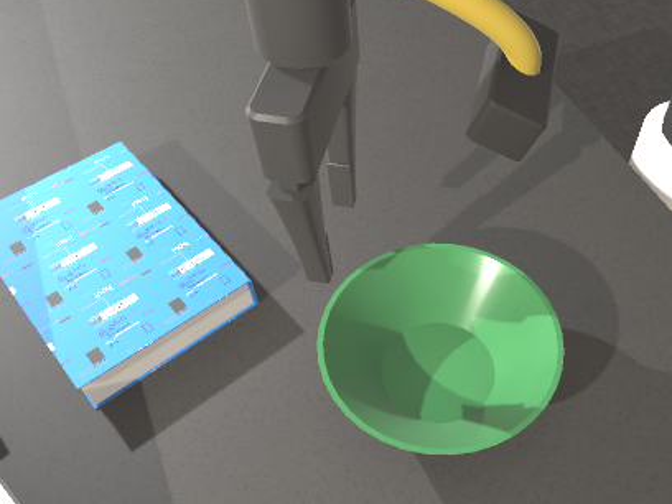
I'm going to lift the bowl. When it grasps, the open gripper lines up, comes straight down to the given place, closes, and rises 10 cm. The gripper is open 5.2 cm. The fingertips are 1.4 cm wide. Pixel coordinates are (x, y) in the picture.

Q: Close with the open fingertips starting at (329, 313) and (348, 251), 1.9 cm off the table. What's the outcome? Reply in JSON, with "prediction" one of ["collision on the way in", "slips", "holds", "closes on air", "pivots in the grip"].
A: {"prediction": "collision on the way in"}
